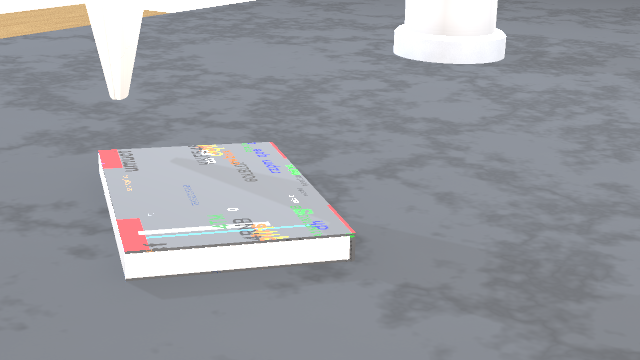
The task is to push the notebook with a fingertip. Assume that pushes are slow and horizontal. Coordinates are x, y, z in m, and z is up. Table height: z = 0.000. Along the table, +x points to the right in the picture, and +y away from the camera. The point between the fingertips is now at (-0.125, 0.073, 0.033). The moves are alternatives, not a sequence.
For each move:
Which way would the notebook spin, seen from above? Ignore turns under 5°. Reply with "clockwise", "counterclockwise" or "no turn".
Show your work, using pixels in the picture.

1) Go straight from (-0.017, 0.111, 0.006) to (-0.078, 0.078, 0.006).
Center of mass: (211, 199)
Path: (350, 140) to (223, 155)
Looking along the push, its line passes 0.057 m right of the center of mass.
Pushing on the right turns it counterclockwise.
Answer: counterclockwise

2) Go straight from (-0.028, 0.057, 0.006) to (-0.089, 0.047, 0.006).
Center of mass: (211, 199)
Path: (330, 170) to (190, 172)
Looking along the push, its line passes 0.035 m right of the center of mass.
Pushing on the right turns it counterclockwise.
Answer: counterclockwise

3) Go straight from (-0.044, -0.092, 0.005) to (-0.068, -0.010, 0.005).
Center of mass: (211, 199)
Path: (282, 315) to (226, 220)
Looking along the push, its line passes 0.001 m right of the center of mass.
That leaves almost no lever to turn it.
Answer: no turn

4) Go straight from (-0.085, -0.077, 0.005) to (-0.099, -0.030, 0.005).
Center of mass: (211, 199)
Path: (153, 292) to (136, 238)
Looking along the push, its line passes 0.034 m left of the center of mass.
Pushing on the left turns it clockwise.
Answer: clockwise

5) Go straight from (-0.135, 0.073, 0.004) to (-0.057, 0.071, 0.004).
Center of mass: (211, 199)
Path: (100, 157) to (267, 163)
Looking along the push, its line passes 0.058 m left of the center of mass.
Pushing on the left turns it clockwise.
Answer: clockwise

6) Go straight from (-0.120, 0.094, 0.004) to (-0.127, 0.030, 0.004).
Center of mass: (211, 199)
Path: (139, 146) to (95, 185)
Looking along the push, its line passes 0.053 m right of the center of mass.
Pushing on the right turns it counterclockwise.
Answer: counterclockwise

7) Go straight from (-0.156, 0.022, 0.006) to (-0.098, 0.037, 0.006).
Center of mass: (211, 199)
Path: (20, 185) to (167, 178)
Looking along the push, its line passes 0.028 m left of the center of mass.
Pushing on the left turns it clockwise.
Answer: clockwise

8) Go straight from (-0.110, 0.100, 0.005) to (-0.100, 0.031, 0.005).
Center of mass: (211, 199)
Path: (162, 142) to (161, 186)
Looking along the push, its line passes 0.021 m right of the center of mass.
Pushing on the right turns it counterclockwise.
Answer: counterclockwise
